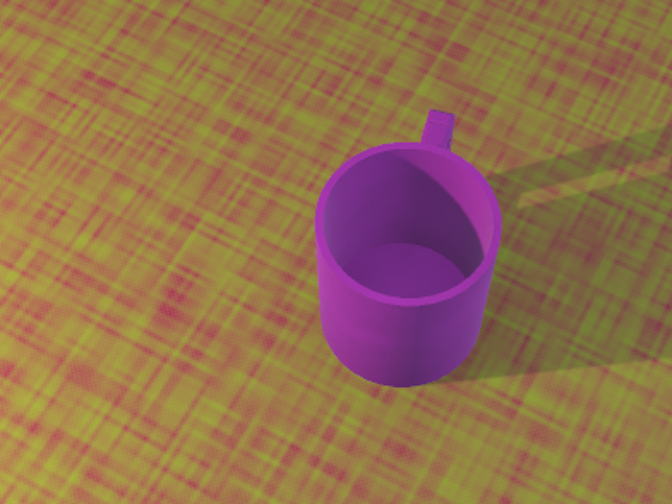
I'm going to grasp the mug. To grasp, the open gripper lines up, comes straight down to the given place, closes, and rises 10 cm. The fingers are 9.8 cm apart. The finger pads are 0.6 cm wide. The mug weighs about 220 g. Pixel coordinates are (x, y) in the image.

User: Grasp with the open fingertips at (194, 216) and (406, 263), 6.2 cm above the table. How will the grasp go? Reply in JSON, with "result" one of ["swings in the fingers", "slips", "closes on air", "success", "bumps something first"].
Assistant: {"result": "success"}
